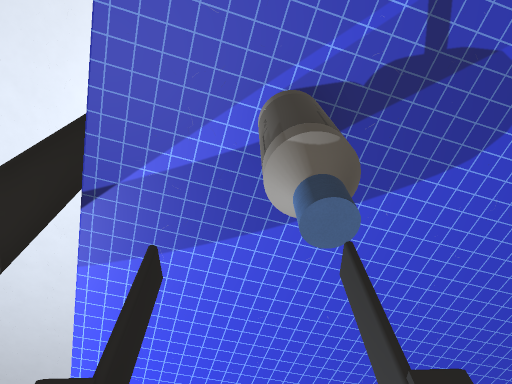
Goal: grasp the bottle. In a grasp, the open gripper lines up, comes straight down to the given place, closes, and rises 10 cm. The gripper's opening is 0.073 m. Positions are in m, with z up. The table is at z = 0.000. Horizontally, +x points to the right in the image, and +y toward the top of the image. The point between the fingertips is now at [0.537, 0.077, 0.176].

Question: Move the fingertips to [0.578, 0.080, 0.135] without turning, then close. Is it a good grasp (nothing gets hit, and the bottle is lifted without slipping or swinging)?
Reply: Yes.

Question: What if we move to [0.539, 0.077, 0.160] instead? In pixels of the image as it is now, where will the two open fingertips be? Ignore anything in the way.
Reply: [173, 237] and [336, 235]

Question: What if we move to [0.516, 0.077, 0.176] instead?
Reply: [109, 263] and [289, 260]
